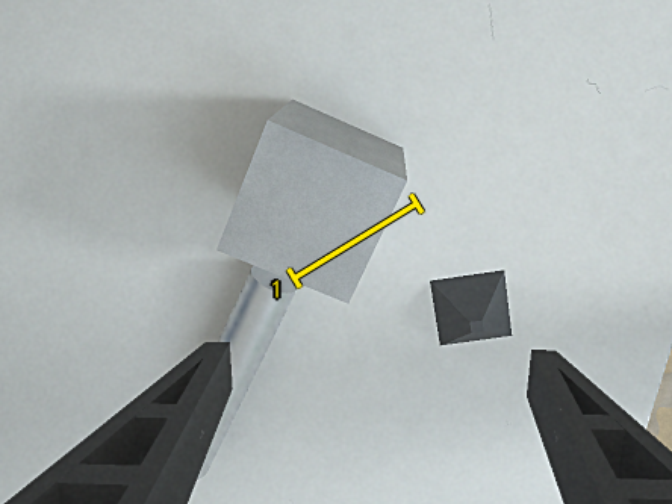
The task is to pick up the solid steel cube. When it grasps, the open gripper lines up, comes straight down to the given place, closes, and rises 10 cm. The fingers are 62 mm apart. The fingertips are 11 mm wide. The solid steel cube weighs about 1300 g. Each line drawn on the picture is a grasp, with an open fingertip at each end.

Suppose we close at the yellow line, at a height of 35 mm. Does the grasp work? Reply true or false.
false
